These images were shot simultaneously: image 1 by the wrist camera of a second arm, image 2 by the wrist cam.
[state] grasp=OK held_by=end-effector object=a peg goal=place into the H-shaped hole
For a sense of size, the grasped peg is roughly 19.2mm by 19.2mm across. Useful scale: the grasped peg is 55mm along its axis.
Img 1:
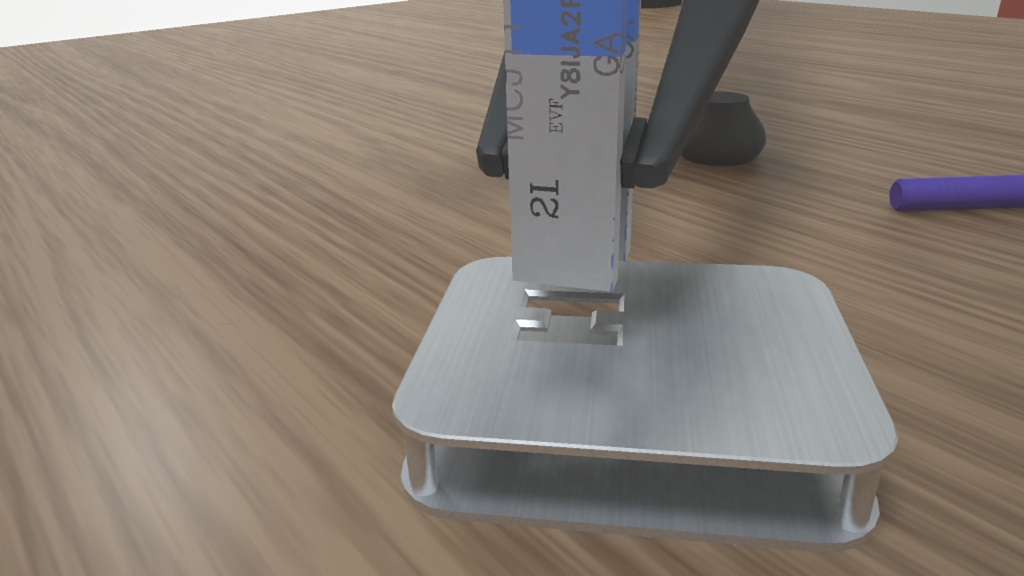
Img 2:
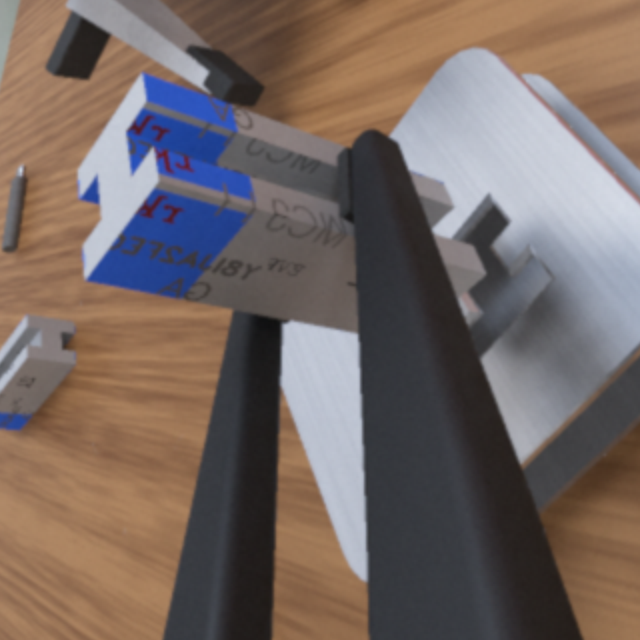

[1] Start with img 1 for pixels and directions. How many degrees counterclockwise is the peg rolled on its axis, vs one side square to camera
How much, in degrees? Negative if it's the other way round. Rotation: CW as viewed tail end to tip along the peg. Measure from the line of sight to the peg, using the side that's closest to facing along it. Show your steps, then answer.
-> Across its tip, its midline runs from (526,260) to (621,269)
Square to the camera, that would run from (525,264) to (622,265)
So it's rolled about 13° clockwise
=> -13

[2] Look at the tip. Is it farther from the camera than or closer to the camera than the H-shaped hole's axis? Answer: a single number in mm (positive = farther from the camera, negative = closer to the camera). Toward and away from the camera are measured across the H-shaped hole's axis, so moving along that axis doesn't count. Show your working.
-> Img 1: tip at (573,264), H-shaped hole at (570,315)
Img 2: tip at (425,262), H-shaped hole at (480,278)
Let g be the gap along the axis, d the offset away from img 1's camera, and s the offset to the right in img 1
s ≈ 0.6 mm
In img 1 it looks 10.0 mm out along the axis: 0.87 g + 0.49 d = 10.0
In img 2 it looks 9.3 mm out along the axis: 0.68 g - 0.65 d + 0.35 s = 9.3
Solving: g = 12.2 mm, d = -1.2 mm
=> -1.2

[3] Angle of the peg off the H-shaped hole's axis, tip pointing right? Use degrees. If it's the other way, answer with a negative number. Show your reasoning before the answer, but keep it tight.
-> Tip at (573,264)
30 mm back along its center line: (574,113)
If it were straight, that would be at (574,113)
The difference has a component of 0.0 px right
At about 5.58 px/mm, that's 0.0 / 5.58 = 0.0 mm
Its tail end leans asin(0.0 / 30) = 0° that way
=> 0

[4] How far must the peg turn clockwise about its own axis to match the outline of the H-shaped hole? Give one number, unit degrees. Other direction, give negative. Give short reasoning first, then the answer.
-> Across its tip, its midline runs from (526,260) to (621,269)
Matched to the H-shaped hole, that would run from (525,263) to (622,266)
So it's rolled about 9° clockwise
=> -9

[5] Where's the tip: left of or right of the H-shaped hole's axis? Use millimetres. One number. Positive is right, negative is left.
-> 0.6
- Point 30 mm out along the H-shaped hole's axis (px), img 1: (570,176)
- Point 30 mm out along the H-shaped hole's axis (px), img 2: (347,241)
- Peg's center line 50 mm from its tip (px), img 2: (152,185)
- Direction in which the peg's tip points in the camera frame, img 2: [0.78, 0.25, 0.57]
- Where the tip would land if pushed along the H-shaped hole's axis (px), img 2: (475,275)
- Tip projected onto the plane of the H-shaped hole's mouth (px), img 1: (573,318)

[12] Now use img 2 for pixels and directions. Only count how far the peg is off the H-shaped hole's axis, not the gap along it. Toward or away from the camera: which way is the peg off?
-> Away from the camera

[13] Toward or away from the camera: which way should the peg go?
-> Toward the camera
